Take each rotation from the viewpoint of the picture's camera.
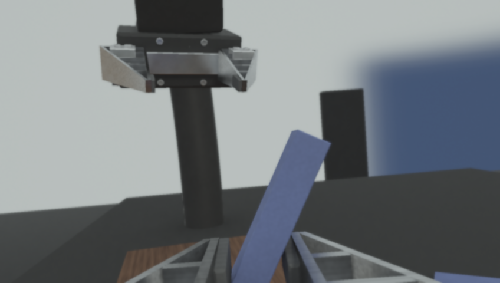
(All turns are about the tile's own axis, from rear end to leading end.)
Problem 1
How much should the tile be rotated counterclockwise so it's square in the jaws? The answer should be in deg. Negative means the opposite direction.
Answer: 27
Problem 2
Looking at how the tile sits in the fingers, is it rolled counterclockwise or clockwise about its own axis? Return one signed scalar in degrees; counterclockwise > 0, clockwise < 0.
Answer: -27
